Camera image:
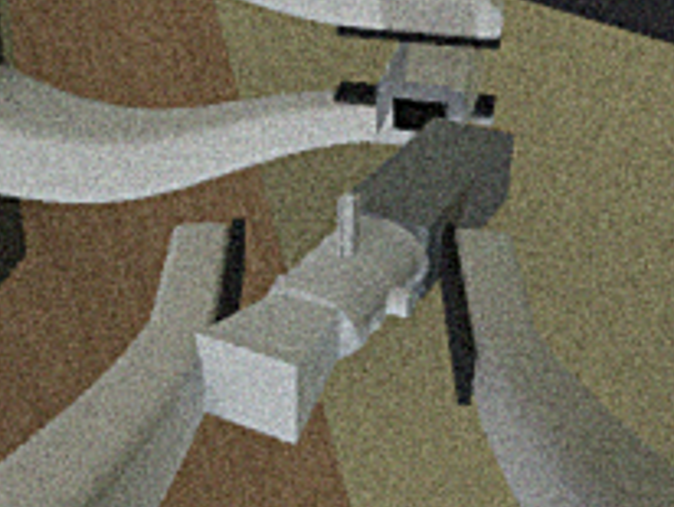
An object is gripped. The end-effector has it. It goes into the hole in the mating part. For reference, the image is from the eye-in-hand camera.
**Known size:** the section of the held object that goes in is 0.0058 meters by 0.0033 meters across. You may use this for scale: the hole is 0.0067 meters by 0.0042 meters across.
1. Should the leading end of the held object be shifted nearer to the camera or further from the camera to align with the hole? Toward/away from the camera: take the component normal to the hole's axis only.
Further
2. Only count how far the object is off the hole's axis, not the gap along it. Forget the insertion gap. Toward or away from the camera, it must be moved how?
Away from the camera
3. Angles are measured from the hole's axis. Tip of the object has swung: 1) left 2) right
2
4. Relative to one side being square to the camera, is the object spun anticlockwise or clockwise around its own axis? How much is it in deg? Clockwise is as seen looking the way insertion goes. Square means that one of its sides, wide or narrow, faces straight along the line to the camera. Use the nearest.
35° anticlockwise
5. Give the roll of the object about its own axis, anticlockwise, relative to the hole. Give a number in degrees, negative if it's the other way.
0
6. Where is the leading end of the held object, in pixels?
(490, 138)
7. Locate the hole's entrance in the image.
(419, 116)
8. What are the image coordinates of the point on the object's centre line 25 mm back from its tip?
(406, 224)
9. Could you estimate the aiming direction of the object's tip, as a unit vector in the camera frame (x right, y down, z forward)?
[0.46, -0.40, 0.79]
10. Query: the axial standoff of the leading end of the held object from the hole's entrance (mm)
5.8
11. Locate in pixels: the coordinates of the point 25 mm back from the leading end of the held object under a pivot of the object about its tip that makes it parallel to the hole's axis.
(463, 236)
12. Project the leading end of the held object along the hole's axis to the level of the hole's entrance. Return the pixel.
(495, 119)
